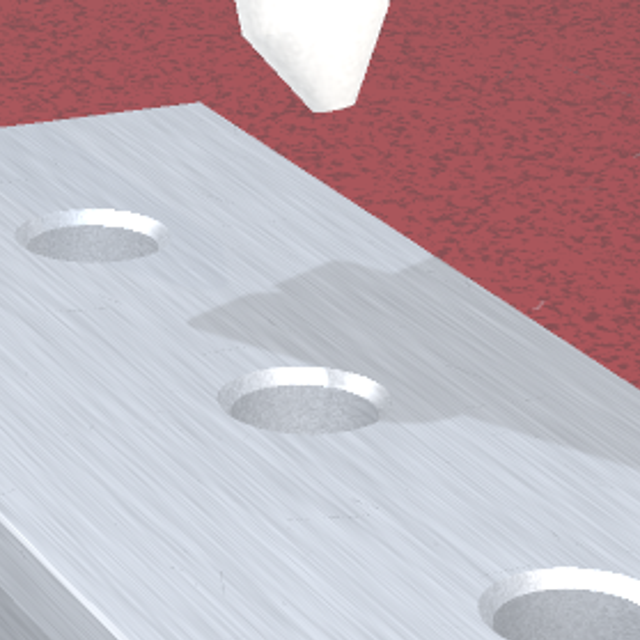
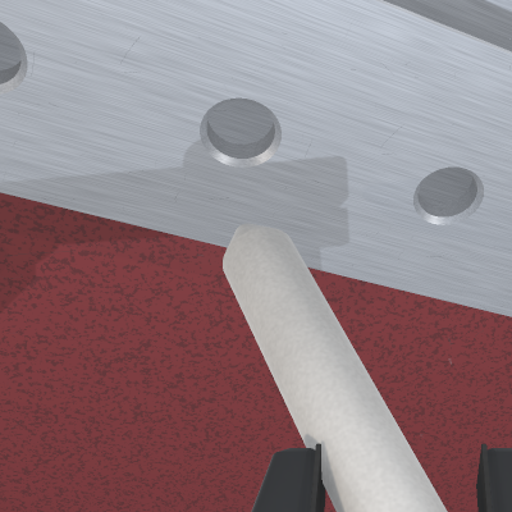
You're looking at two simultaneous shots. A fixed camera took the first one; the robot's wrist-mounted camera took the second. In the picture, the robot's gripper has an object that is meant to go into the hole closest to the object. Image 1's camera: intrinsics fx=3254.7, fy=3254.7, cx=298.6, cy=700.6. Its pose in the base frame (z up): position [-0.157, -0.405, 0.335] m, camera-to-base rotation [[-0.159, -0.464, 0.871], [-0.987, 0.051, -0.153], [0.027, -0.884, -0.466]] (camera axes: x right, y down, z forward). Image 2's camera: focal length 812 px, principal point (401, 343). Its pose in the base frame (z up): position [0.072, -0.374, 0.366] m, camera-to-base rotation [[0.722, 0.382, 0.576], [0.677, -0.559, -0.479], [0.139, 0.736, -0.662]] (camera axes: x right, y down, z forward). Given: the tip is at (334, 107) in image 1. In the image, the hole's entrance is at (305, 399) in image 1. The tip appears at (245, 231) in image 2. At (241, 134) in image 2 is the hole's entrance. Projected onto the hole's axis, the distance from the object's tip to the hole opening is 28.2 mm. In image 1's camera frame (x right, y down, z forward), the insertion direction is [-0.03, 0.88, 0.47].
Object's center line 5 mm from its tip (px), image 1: (323, 54)
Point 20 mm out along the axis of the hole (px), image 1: (311, 201)
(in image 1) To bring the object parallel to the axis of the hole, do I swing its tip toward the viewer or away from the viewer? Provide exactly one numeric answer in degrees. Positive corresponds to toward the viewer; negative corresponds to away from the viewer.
-10
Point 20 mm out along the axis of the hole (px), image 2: (242, 191)
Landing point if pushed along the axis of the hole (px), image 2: (243, 146)
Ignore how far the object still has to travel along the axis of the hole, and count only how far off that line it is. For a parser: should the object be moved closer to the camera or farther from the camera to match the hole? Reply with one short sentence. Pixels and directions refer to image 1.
It should be moved closer to the camera.
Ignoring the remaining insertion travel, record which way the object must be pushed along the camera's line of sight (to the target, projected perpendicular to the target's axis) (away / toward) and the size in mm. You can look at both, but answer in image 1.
Toward, 2.6 mm
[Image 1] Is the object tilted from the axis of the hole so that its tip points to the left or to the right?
Right
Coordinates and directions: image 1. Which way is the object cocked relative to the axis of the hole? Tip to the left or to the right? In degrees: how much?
Right, 14°
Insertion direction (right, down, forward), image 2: [-0.14, -0.74, 0.66]
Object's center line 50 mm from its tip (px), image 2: (344, 422)
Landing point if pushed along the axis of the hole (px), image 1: (324, 389)
